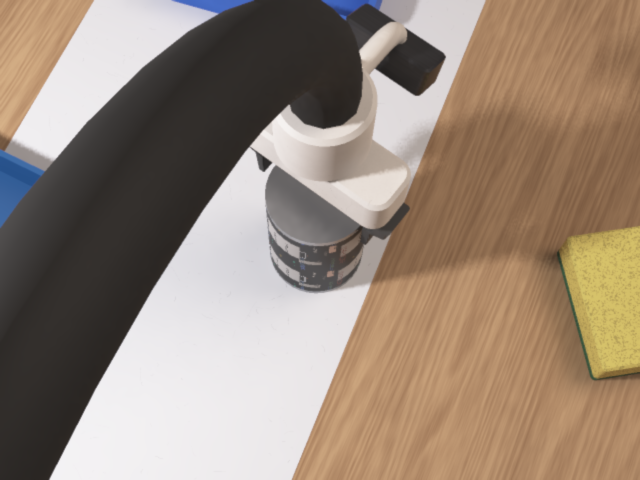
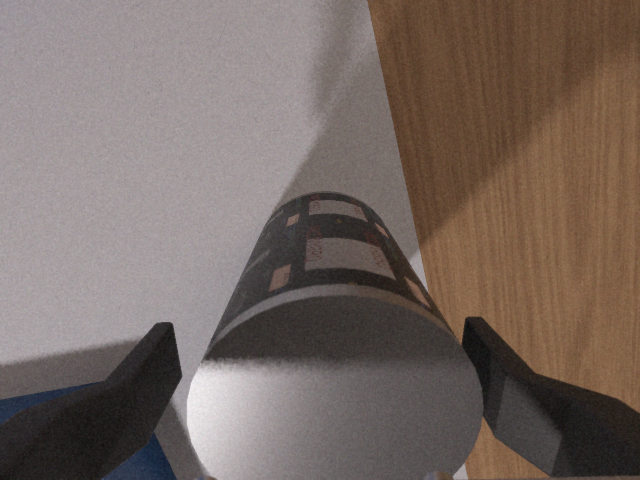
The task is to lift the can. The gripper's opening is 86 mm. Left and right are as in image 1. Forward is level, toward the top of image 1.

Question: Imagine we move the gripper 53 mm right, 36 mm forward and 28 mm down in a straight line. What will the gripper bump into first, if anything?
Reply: Nothing
